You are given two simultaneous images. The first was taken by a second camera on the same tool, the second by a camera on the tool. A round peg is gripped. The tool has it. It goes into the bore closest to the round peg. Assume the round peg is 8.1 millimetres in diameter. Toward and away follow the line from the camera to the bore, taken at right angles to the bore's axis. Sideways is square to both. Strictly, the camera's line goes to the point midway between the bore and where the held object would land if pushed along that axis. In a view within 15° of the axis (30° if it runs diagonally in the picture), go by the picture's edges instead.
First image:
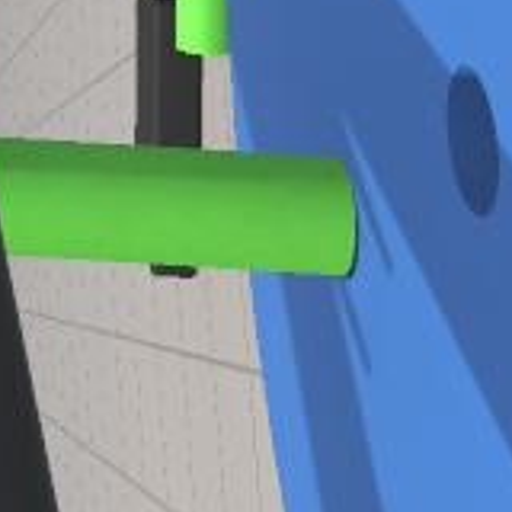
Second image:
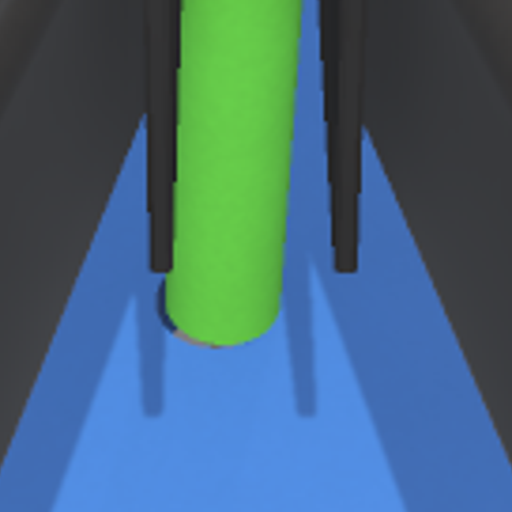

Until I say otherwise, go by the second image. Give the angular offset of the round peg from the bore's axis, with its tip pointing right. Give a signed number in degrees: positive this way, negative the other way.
-3
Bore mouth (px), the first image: (341, 217)
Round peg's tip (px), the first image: (338, 215)
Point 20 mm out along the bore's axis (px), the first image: (68, 215)
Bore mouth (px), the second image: (215, 300)
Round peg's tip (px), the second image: (222, 300)
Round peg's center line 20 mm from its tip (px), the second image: (236, 66)
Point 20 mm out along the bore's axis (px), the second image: (214, 72)
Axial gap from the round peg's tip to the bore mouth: 0.4 mm
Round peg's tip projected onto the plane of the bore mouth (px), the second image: (222, 304)
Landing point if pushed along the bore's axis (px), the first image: (343, 215)
